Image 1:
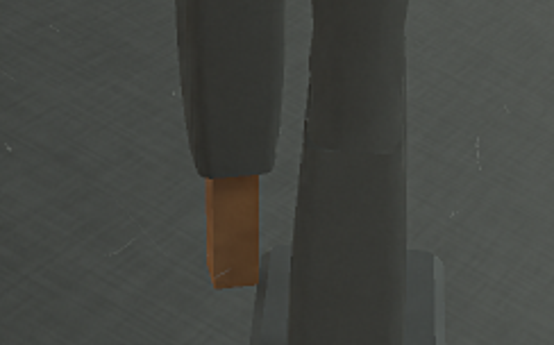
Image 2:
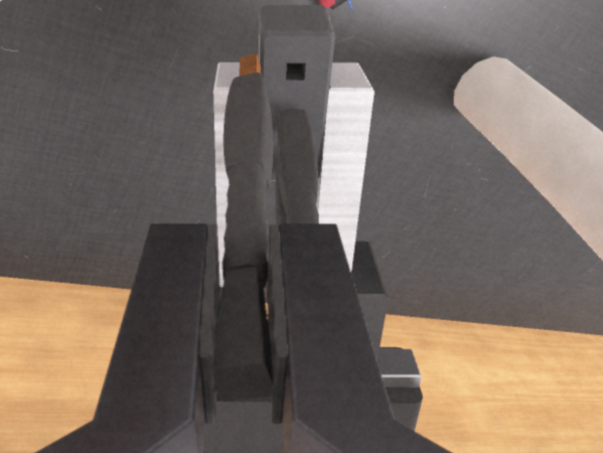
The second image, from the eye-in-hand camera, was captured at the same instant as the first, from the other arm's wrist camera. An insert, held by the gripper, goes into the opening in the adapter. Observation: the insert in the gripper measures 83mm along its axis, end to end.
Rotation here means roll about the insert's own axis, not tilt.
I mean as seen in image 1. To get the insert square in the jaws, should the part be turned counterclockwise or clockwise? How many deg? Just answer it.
clockwise, 14 degrees
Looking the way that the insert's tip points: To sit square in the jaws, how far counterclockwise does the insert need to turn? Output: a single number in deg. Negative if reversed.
-14
